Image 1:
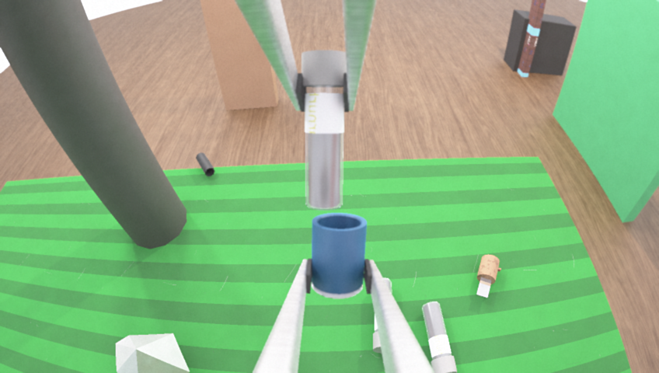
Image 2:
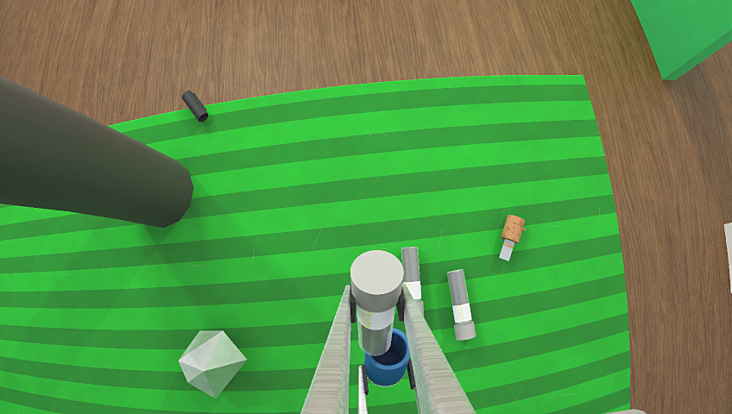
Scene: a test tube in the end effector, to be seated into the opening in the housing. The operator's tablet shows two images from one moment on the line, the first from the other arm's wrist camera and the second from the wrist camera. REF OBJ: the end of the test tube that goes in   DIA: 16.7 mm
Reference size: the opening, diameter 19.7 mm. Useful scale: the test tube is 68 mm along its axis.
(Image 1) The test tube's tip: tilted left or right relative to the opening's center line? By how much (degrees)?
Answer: 1° right
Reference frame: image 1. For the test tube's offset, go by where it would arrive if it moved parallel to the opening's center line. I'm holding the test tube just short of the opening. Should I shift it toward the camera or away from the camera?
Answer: I should shift it toward the camera.
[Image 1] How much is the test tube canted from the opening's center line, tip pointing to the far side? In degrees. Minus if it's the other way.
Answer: -1
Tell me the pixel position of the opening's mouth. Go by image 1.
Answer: [339, 221]
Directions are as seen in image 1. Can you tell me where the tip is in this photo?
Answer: [324, 205]
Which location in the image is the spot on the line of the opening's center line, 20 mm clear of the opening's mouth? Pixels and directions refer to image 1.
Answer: [340, 178]
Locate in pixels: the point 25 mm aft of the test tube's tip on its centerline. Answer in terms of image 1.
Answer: [324, 150]
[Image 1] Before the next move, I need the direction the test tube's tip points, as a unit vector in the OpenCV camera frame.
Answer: [-0.01, 0.98, 0.22]
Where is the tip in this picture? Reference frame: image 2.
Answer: [374, 342]
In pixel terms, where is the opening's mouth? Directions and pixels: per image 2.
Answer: [388, 348]
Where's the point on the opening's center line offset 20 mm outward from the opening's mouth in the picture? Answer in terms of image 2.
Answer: [390, 333]
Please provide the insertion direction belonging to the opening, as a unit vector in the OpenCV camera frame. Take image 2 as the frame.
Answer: [-0.01, 0.67, 0.74]
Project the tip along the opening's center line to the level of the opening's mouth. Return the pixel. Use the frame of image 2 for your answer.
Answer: [374, 346]
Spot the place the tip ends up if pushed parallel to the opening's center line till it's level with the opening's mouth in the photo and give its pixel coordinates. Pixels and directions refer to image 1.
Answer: [323, 219]
